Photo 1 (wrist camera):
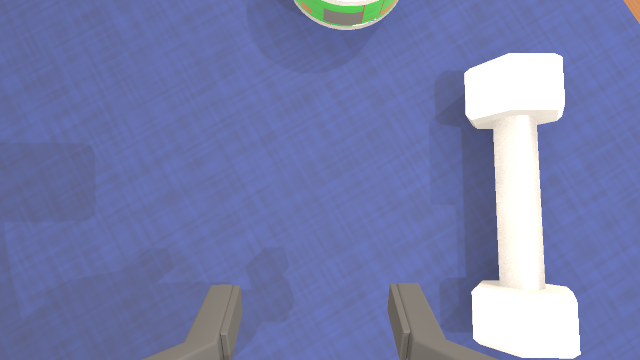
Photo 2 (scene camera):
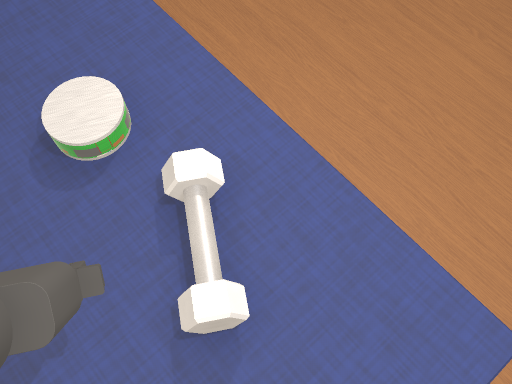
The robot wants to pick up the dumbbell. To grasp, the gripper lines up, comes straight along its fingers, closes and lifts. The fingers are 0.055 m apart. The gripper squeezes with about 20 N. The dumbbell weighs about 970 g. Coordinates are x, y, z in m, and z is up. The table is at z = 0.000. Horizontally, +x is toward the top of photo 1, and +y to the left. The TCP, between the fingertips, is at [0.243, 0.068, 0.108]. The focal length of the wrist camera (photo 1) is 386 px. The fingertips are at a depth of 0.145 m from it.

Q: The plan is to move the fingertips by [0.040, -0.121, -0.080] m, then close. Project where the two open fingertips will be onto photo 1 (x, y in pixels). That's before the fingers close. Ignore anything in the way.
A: [472, 202] and [564, 202]

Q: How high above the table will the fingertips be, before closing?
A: 0.028 m

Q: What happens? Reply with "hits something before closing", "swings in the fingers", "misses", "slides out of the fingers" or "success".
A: success
